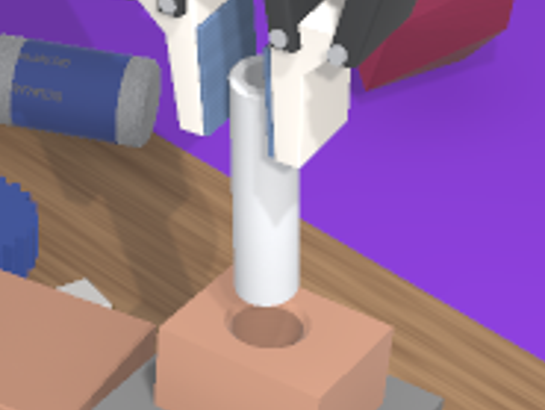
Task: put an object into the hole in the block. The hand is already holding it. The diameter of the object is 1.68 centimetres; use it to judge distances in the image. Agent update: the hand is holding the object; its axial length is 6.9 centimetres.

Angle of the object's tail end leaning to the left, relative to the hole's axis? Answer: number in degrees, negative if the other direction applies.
4.5
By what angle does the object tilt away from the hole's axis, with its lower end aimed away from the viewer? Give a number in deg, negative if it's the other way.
8.3
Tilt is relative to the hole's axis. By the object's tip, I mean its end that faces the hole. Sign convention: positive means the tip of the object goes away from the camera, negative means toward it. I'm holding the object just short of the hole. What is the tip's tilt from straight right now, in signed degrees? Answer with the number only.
8.3
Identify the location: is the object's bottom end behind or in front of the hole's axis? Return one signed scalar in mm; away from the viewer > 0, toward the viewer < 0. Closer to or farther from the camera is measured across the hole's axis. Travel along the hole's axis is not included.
-1.7
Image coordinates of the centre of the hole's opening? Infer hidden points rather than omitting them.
(267, 322)
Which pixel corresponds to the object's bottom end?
(266, 283)
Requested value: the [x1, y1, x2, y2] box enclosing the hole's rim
[231, 300, 304, 344]
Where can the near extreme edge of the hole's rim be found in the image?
(265, 344)
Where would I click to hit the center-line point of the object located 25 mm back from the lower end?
(265, 212)
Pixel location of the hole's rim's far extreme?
(269, 300)
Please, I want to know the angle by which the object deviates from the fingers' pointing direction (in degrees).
4.7
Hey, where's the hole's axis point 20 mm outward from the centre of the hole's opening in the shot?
(273, 260)
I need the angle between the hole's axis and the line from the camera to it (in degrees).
53.5
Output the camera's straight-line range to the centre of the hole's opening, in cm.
59.4 cm
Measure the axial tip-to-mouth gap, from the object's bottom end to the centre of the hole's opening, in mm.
13.5
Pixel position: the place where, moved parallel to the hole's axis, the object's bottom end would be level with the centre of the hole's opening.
(262, 325)
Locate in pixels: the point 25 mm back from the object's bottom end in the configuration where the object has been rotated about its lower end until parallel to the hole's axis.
(274, 203)
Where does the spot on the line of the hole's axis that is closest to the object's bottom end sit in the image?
(271, 280)
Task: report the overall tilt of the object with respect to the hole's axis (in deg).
9.4
